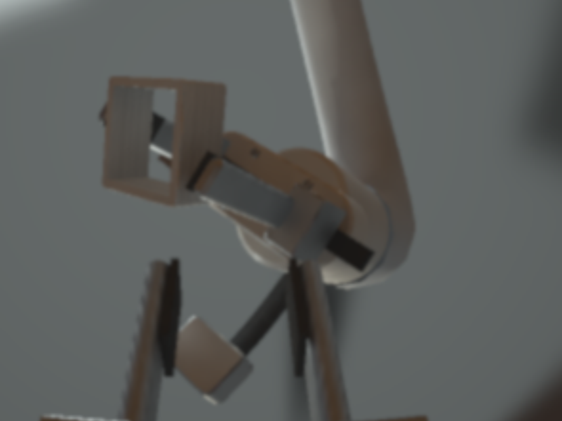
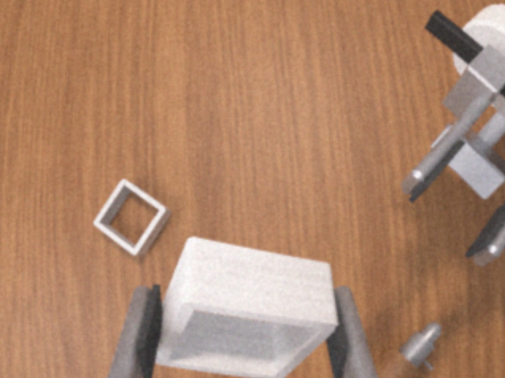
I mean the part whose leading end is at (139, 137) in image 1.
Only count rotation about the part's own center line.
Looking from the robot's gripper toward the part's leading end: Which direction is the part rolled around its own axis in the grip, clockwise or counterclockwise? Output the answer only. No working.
clockwise
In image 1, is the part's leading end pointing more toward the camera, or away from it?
toward
